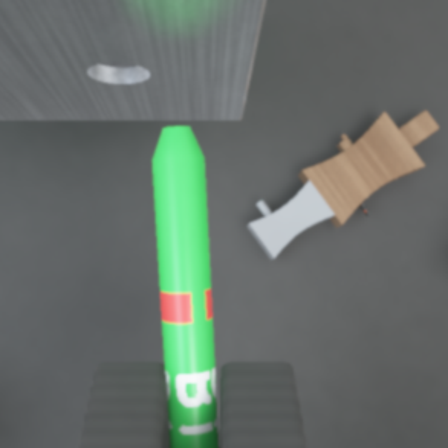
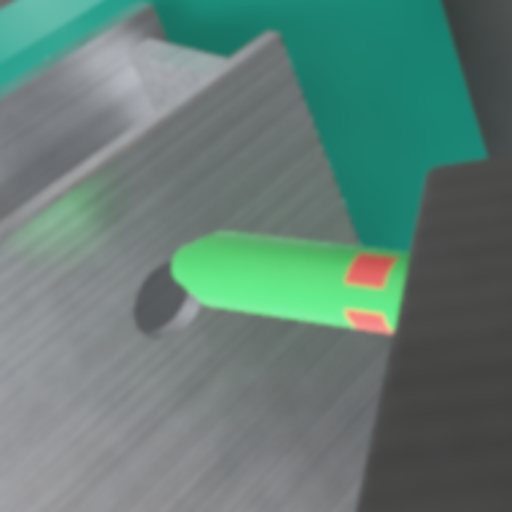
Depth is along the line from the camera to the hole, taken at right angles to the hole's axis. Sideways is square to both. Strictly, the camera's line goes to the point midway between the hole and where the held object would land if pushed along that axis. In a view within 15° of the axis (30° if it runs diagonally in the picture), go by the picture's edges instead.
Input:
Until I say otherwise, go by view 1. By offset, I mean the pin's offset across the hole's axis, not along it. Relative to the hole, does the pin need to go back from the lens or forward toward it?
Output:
Back from the lens, 0.8 mm.
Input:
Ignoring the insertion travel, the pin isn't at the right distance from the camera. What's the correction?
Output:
Move it farther from the camera.
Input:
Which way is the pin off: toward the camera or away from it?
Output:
Toward the camera, 0.8 mm.
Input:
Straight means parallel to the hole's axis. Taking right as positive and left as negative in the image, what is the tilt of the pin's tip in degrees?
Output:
-4°
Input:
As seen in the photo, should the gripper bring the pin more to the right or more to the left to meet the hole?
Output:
It should bring it more to the left.
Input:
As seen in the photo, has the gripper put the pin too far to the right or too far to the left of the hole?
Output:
It has put it too far to the right.
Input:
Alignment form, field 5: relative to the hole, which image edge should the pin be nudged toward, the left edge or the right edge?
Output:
Left edge
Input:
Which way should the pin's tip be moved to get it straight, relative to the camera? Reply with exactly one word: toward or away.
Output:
away
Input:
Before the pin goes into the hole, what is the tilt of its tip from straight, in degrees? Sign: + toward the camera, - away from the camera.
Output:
+10°
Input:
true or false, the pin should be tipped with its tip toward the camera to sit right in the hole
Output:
false
